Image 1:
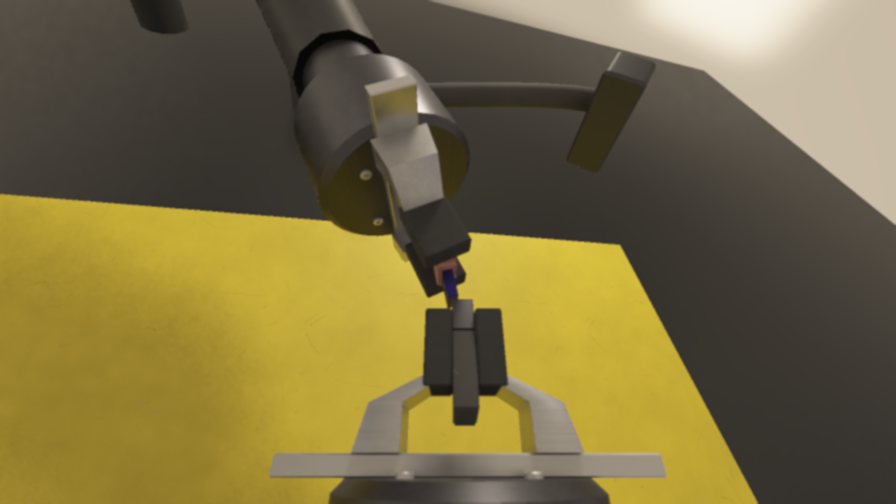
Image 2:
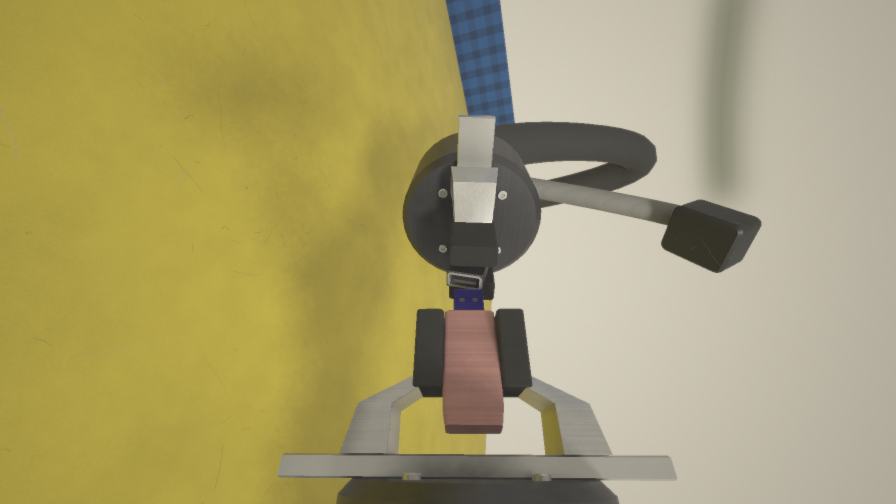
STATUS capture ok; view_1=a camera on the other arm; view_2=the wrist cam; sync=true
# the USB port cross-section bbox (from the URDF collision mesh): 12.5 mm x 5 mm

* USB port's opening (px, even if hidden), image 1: (461, 310)
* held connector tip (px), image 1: (452, 302)
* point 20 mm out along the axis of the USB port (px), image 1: (460, 272)
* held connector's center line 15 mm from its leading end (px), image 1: (445, 269)
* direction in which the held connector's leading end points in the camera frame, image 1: [0.20, 0.84, -0.50]
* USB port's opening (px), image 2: (464, 281)
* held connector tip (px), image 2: (467, 292)
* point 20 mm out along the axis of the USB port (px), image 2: (453, 312)
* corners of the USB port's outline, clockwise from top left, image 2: (449, 274), (479, 278), (478, 288), (449, 283)
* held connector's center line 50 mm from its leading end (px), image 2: (473, 418)
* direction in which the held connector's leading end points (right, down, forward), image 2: [0.01, -0.68, 0.73]
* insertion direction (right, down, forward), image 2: [0.24, -0.50, 0.83]
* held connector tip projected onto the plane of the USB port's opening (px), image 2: (468, 289)
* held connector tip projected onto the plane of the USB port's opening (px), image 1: (452, 307)
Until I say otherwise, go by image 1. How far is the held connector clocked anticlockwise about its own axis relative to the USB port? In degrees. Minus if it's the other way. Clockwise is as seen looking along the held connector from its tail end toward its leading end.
-0.4
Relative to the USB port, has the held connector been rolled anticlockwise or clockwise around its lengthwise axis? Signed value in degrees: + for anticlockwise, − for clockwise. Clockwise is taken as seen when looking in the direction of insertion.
-0.4
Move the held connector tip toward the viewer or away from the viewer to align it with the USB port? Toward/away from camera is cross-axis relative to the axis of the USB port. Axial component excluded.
away
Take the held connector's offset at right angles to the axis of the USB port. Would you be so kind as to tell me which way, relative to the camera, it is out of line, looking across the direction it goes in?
Toward the camera
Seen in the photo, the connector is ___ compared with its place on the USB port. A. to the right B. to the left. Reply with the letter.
B
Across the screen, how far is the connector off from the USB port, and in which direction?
3.5 mm to the left
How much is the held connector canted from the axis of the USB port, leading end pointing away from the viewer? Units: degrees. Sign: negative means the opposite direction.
14.0
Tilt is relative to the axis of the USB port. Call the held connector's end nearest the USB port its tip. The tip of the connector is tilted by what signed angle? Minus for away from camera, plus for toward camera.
-14.0°
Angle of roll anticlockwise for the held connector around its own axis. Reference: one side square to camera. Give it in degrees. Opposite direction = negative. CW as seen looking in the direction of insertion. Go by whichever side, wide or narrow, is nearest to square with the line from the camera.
6.5
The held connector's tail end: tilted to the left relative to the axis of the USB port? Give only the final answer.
yes
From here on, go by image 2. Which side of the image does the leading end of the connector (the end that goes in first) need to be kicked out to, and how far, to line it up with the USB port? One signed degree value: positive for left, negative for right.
-15.6°
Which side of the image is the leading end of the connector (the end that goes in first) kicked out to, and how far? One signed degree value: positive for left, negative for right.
15.6°
